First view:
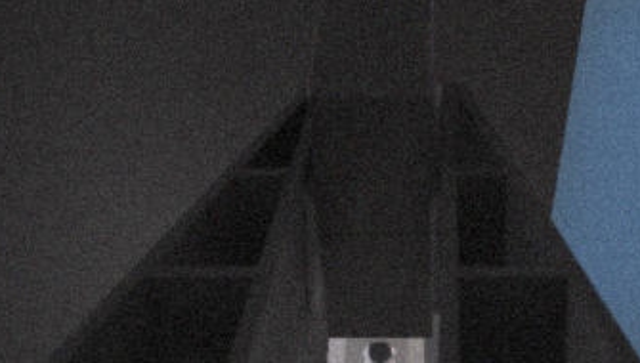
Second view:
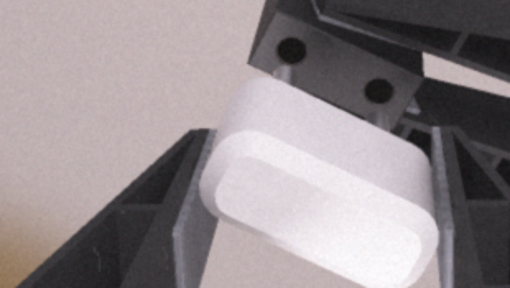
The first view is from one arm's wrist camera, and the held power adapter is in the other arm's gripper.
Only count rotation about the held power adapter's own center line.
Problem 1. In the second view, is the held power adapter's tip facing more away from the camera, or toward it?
Away
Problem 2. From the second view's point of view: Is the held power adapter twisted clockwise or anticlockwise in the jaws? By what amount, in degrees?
Clockwise, 28.3 degrees
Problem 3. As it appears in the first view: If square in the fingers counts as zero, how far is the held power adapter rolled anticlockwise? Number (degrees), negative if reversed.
28.3
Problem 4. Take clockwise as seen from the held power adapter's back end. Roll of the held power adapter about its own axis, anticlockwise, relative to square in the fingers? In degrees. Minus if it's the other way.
-28.3
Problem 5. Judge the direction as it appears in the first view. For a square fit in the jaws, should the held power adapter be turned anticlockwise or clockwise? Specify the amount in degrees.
Clockwise, 28.3 degrees
